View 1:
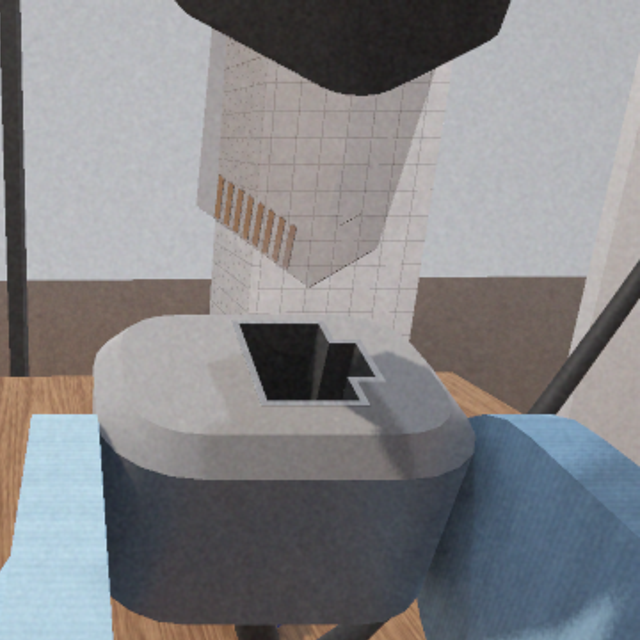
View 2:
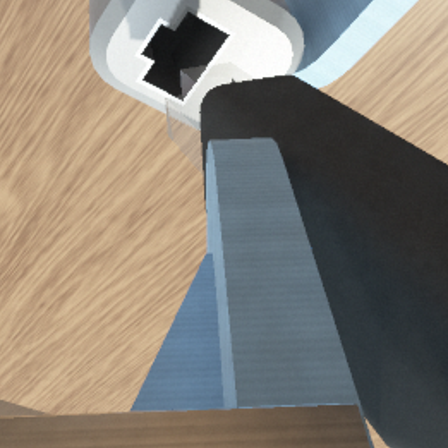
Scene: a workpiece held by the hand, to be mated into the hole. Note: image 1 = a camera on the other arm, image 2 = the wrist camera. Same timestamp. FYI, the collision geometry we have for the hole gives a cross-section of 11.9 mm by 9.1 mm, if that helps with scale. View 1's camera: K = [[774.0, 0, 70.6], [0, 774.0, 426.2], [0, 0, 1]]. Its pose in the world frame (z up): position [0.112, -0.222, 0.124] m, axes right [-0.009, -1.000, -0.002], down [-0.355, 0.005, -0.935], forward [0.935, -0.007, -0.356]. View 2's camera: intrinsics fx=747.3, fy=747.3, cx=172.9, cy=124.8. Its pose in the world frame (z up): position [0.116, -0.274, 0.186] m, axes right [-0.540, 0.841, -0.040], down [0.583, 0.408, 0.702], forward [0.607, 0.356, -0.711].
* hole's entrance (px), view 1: (294, 360)

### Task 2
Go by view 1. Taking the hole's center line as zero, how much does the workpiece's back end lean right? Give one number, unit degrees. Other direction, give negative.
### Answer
2
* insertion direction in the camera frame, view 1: [0.00, 0.81, 0.59]
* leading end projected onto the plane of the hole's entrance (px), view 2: (196, 70)

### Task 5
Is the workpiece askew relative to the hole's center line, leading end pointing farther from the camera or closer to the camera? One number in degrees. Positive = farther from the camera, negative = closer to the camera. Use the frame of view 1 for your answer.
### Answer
17
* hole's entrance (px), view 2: (185, 57)

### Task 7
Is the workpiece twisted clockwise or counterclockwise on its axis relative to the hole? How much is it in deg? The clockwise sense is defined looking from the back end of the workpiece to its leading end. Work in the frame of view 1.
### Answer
34° counterclockwise
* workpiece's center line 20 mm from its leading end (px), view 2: (272, 166)

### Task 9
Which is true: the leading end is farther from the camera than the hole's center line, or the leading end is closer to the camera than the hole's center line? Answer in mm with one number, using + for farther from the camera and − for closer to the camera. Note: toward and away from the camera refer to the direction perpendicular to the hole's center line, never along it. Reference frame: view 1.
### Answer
0.1

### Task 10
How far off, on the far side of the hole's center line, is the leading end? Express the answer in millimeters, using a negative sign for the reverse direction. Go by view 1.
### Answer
0.1
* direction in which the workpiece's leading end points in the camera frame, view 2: [-0.29, -0.32, 0.90]

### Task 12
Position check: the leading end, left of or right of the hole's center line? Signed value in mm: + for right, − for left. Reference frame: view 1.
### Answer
-2.6

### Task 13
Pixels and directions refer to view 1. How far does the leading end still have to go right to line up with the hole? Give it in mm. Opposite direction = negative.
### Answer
2.6
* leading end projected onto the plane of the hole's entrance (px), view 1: (261, 354)
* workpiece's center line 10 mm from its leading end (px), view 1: (308, 99)
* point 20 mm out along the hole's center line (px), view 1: (347, 94)
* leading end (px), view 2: (207, 109)
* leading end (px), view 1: (282, 228)

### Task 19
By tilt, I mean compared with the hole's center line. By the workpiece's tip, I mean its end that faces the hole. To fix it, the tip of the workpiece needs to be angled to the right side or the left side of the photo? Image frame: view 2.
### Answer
It needs to be angled to the right side.

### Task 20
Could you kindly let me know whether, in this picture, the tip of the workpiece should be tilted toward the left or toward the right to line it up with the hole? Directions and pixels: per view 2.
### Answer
The tip should be tilted toward the right.

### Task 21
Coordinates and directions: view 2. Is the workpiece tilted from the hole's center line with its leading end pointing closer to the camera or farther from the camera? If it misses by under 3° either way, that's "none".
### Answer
farther

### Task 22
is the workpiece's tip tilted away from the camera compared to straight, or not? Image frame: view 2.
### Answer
yes

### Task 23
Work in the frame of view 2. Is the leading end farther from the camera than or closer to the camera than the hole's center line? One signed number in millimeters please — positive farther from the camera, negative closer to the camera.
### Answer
2.4

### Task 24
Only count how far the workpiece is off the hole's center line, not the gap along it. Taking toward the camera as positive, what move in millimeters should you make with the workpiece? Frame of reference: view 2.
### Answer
2.4 mm
